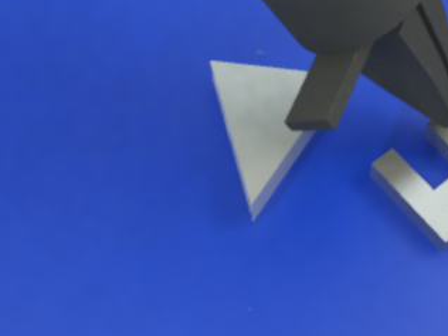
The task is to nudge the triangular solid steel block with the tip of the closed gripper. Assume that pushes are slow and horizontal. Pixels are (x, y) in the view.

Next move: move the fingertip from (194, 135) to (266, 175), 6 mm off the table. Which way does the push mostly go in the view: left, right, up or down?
right

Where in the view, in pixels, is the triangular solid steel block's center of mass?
(268, 120)

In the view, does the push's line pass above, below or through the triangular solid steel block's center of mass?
Below it

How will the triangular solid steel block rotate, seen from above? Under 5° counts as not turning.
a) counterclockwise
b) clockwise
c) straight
a
